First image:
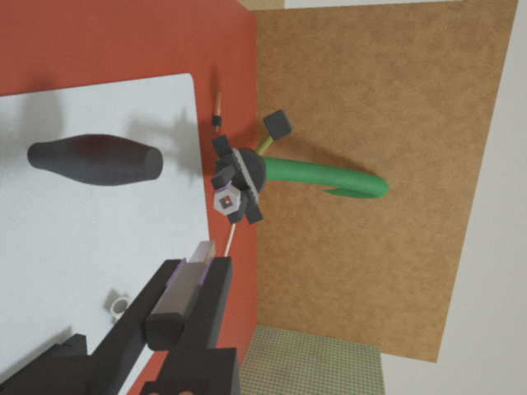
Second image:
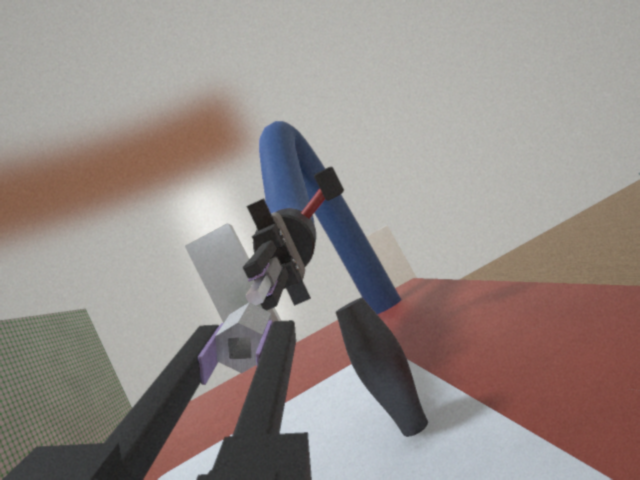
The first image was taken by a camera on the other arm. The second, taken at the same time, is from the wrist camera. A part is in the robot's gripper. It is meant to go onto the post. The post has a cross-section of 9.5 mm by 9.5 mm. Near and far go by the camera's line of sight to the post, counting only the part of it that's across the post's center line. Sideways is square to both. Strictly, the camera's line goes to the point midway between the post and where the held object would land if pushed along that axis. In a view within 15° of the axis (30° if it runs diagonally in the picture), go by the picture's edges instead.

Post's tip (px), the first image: [207, 247]
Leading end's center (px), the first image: [225, 202]
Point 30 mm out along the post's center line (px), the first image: [214, 233]
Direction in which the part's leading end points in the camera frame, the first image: [0.00, 0.19, -0.98]
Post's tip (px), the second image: [254, 298]
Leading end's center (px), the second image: [251, 324]
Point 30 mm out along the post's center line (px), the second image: [245, 315]
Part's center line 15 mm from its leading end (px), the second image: [245, 337]
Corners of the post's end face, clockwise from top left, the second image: [245, 295], [257, 289], [263, 302], [251, 307]
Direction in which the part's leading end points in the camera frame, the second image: [0.01, -0.17, 0.99]
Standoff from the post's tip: 6.95 cm
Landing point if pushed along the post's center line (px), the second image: [271, 283]
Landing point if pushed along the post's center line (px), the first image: [212, 225]
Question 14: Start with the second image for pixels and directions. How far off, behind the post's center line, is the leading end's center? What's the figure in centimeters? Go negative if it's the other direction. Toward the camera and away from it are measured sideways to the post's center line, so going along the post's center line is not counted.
-1.48
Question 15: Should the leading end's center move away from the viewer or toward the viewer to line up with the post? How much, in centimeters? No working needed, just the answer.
Away, 1.48 cm
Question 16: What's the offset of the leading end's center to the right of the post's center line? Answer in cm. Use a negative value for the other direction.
0.55
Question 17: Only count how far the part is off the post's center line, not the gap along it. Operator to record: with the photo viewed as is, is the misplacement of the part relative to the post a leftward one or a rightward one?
Rightward
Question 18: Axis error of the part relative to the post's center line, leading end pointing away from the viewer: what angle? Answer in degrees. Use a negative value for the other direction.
0
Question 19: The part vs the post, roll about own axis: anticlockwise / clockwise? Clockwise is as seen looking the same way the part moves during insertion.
Clockwise
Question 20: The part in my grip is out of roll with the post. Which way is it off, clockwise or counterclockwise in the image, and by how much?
Clockwise, by 22°.
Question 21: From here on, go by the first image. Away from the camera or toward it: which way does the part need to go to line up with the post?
away
